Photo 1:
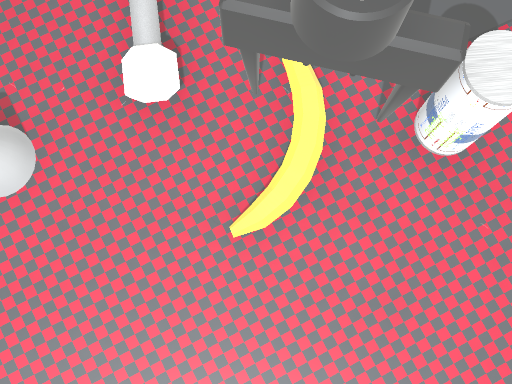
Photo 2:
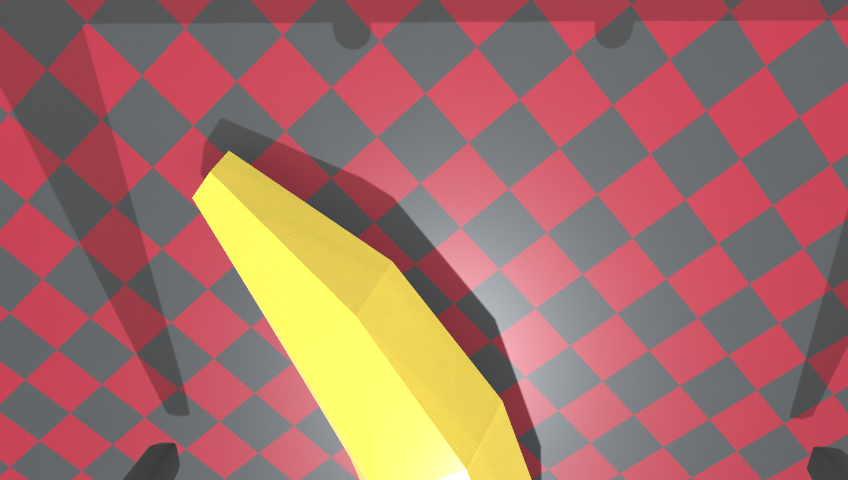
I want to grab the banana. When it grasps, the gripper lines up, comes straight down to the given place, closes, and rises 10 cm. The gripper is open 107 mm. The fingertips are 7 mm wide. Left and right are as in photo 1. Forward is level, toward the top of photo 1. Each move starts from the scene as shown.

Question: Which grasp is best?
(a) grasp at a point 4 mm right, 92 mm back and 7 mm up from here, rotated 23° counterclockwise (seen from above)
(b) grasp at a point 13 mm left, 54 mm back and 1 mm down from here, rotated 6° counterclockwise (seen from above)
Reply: (b)

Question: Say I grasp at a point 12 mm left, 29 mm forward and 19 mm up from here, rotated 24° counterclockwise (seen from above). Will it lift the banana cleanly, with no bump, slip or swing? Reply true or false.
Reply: false

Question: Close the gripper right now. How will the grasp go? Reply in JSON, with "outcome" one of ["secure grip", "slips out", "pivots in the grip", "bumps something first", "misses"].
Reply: {"outcome": "secure grip"}

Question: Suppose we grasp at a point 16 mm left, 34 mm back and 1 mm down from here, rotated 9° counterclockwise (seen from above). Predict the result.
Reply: It's held firmly, and lifts cleanly.

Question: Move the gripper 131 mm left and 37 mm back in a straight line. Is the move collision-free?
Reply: No.
